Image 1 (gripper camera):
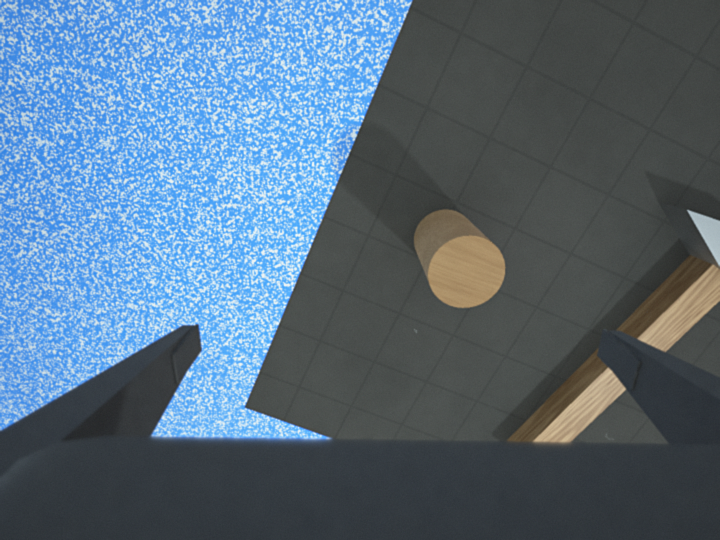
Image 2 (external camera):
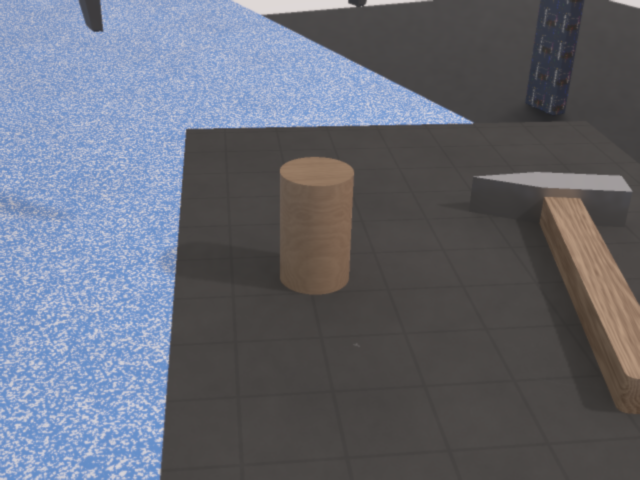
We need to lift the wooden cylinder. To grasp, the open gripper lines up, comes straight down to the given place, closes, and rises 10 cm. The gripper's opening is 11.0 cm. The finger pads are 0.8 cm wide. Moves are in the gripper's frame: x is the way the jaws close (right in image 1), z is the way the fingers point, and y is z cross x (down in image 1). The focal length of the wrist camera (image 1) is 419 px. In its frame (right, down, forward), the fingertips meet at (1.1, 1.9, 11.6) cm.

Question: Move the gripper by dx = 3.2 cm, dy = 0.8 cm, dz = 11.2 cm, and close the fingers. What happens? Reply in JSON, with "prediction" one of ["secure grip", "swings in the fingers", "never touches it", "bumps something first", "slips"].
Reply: {"prediction": "secure grip"}

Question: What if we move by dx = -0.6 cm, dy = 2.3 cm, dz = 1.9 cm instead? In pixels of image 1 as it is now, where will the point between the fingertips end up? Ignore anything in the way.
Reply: (375, 370)

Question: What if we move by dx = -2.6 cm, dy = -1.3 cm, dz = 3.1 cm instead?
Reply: (315, 259)
